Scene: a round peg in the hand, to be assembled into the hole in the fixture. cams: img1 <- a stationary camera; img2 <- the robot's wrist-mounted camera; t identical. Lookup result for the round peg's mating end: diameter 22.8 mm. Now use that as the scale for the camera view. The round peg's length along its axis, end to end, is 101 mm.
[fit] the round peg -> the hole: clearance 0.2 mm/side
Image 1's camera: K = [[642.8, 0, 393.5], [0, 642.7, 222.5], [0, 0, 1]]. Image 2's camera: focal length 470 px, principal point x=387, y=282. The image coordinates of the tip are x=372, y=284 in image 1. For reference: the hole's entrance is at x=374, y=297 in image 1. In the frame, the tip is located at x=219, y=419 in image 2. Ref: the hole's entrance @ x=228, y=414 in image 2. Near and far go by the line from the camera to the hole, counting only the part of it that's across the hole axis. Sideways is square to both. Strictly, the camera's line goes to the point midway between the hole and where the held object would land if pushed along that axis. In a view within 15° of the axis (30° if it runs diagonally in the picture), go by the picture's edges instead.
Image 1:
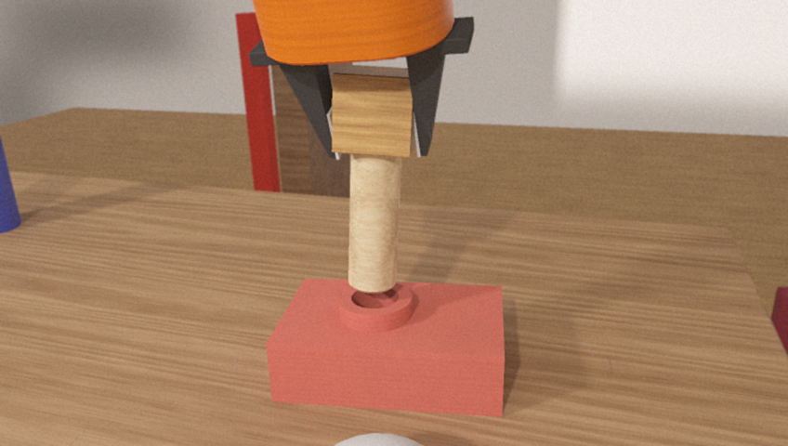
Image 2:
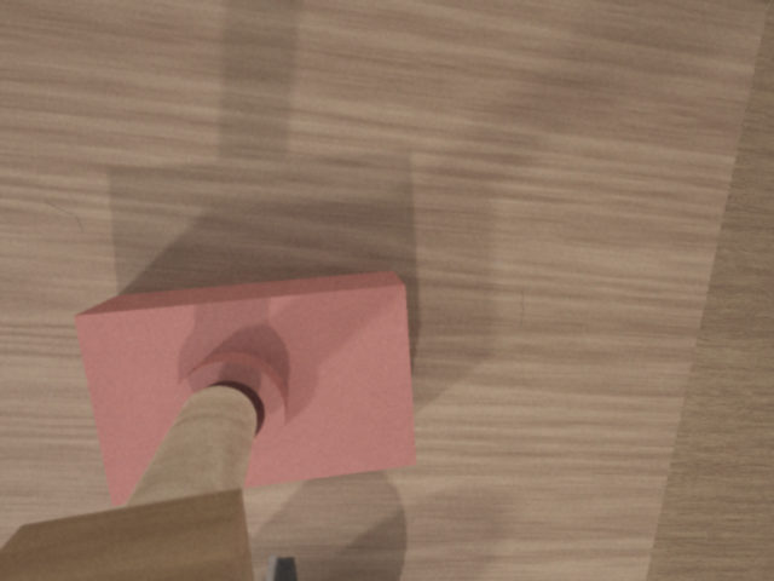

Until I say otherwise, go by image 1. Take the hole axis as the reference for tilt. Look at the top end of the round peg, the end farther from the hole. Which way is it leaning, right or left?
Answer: Right

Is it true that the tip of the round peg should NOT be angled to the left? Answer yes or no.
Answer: yes

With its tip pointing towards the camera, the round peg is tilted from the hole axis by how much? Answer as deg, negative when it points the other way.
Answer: 1

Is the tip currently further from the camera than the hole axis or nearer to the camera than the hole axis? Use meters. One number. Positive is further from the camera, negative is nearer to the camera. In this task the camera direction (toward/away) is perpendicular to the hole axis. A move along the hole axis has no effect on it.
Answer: 0.0017

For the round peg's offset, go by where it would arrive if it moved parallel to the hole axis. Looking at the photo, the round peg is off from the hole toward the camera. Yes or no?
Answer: No
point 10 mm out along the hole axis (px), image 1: x=374, y=278
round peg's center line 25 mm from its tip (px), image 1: x=373, y=236
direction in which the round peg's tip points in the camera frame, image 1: [-0.04, 0.94, 0.34]
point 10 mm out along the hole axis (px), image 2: x=221, y=429
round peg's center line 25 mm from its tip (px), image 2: x=203, y=461
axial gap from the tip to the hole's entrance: 0.0061 m
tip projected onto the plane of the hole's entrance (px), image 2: x=223, y=410
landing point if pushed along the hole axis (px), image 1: x=372, y=295

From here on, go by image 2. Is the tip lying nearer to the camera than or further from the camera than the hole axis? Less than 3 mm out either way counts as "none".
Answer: none
